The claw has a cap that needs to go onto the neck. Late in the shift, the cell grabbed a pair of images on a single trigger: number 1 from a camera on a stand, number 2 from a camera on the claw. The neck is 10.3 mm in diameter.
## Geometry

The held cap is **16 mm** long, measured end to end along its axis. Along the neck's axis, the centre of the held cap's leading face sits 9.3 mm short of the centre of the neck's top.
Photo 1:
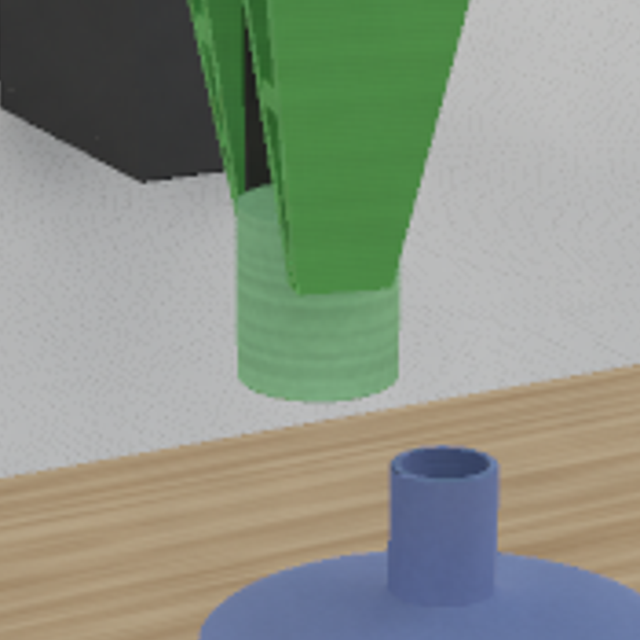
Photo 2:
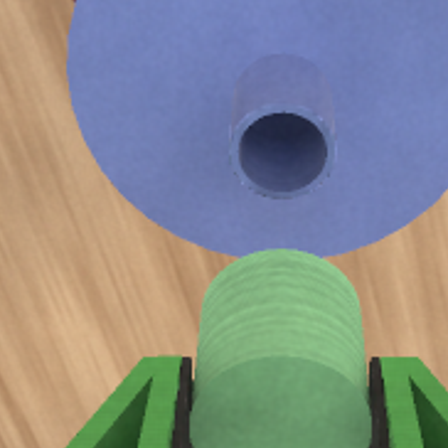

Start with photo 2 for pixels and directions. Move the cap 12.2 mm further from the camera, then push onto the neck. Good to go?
No. That move goes the wrong way. Move the cap 12.2 mm nearer to the camera. Then guide it straight on.
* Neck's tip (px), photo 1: (444, 463)
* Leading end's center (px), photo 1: (318, 377)
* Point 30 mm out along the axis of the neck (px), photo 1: (450, 144)
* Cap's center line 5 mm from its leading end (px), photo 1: (318, 324)
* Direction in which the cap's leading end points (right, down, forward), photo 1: [0.00, 0.89, 0.46]
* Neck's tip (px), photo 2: (282, 153)
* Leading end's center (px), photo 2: (280, 315)
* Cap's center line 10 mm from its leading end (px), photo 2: (280, 381)
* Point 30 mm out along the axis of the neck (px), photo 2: (282, 339)
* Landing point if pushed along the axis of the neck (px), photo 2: (280, 262)
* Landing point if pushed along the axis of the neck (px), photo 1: (317, 473)

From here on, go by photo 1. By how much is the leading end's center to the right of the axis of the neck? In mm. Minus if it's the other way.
-11.8

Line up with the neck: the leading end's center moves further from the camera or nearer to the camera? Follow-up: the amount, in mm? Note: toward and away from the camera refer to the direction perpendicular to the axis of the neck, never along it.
3.2 mm further

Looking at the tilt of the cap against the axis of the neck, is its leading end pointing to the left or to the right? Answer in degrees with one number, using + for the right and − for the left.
0

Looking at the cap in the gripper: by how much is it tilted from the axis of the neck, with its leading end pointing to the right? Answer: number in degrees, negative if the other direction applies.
0
